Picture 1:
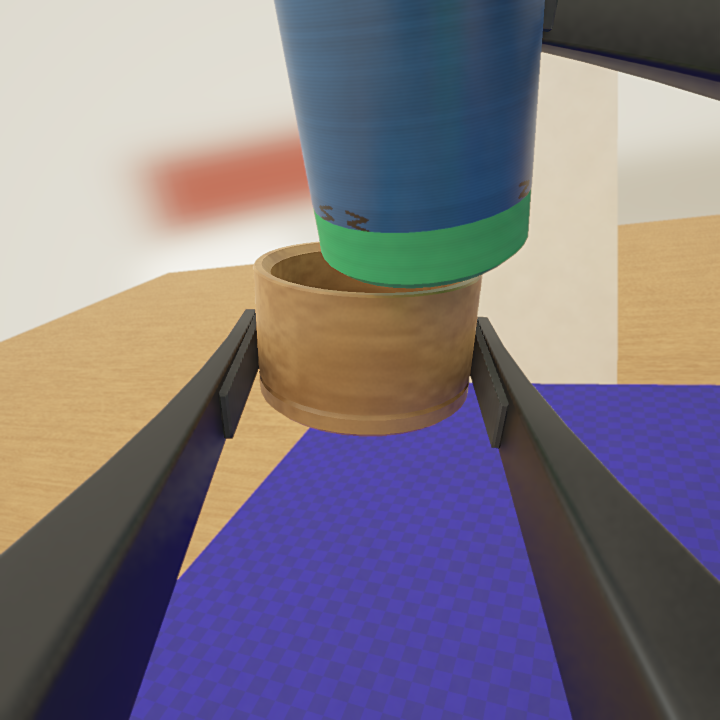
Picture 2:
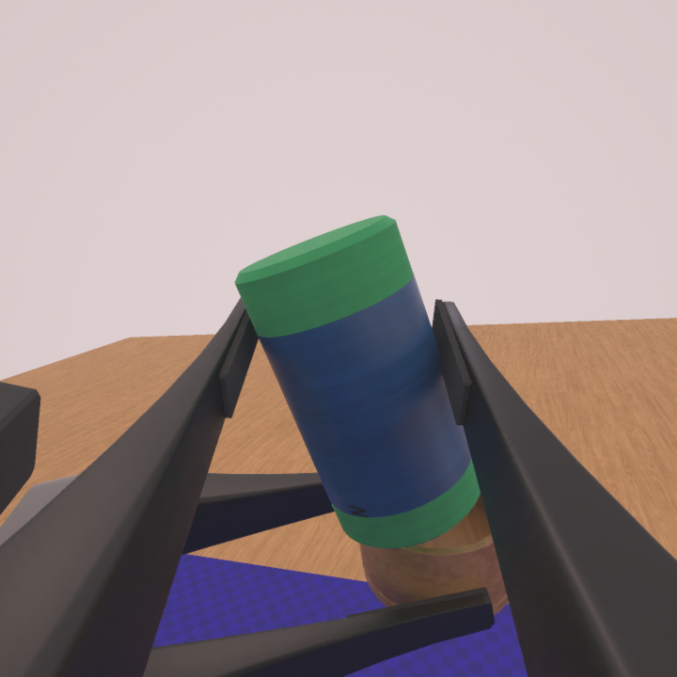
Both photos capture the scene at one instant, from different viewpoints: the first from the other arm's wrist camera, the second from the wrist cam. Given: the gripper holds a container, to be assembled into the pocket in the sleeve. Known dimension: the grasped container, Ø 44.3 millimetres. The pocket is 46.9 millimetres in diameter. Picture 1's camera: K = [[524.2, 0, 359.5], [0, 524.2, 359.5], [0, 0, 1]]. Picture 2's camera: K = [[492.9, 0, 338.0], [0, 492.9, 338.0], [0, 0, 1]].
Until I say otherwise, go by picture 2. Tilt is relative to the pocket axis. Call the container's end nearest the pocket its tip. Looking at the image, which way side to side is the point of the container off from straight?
Right
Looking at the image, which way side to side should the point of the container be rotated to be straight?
Left
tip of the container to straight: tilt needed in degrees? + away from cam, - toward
+7°
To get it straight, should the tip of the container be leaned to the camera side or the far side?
Lean it 7° to the far side.
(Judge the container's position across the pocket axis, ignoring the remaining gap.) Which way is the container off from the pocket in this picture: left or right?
left
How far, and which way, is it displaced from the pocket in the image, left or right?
8.0 mm left
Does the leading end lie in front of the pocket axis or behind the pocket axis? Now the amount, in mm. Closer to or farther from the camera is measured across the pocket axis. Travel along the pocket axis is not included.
13.1 mm in front
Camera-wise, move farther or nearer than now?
Farther
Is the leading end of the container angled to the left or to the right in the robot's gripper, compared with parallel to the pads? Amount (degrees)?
22° right
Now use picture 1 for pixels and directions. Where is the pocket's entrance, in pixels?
[368, 262]
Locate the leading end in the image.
[422, 241]
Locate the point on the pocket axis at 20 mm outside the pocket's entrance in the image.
[370, 175]
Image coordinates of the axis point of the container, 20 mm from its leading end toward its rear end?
[416, 147]
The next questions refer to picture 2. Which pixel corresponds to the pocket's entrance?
[434, 486]
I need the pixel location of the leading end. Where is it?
[409, 498]
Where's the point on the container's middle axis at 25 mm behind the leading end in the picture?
[382, 428]
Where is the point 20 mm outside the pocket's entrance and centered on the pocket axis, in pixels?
[432, 436]
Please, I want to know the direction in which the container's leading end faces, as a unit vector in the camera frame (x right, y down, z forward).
[0.35, 0.90, 0.26]
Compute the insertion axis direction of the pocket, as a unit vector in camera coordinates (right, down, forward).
[0.13, 0.90, 0.42]
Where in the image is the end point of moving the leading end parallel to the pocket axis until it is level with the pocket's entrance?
[411, 516]
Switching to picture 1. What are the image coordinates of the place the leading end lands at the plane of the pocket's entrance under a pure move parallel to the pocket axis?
[419, 274]
